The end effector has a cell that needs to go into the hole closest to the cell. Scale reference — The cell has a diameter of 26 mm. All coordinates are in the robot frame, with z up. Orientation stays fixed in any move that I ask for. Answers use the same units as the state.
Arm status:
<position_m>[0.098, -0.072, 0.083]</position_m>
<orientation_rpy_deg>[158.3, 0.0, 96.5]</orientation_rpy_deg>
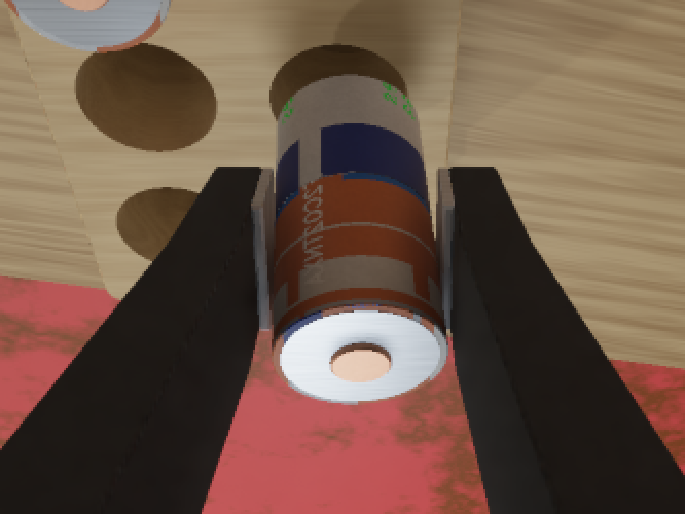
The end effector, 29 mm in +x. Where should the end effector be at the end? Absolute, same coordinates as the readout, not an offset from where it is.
[0.127, -0.072, 0.083]
